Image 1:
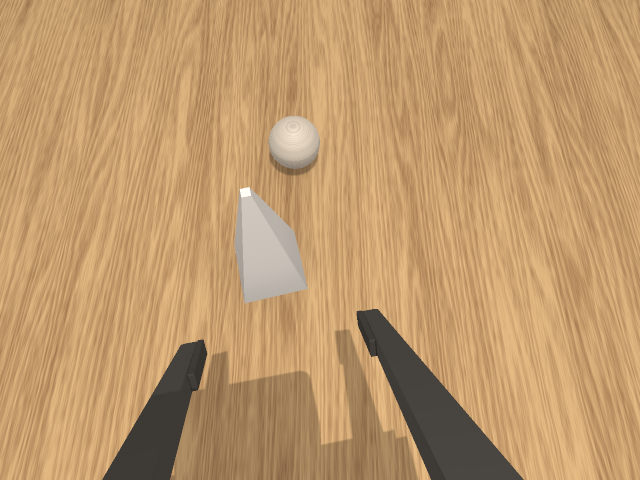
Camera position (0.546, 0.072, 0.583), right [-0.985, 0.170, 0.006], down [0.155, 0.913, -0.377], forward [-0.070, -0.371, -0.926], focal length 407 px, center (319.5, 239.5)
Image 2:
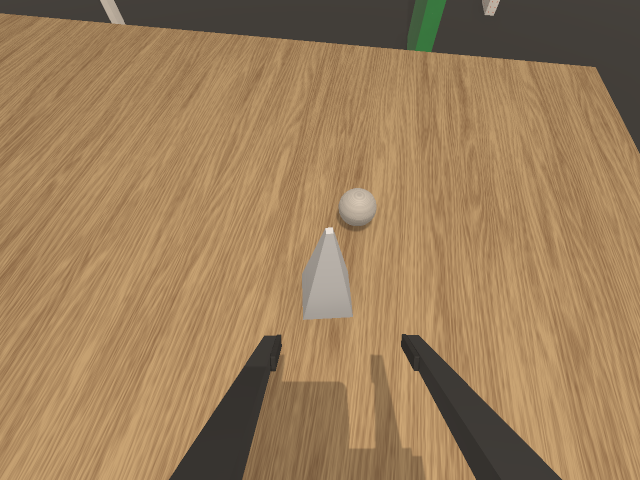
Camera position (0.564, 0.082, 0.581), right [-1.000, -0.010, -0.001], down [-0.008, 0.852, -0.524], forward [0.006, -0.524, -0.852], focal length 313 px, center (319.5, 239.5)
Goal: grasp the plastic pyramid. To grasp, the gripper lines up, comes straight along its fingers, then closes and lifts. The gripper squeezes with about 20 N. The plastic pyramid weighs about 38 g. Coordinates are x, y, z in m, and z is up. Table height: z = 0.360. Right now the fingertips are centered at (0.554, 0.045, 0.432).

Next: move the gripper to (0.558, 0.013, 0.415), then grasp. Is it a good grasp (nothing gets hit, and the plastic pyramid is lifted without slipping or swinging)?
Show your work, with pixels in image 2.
Open fingertips: (281, 290) and (379, 290)
Their height above the table: 0.055 m
Way in: clear.
Between the pads: nothing. They close 0.011 m short of it.
Answer: No.
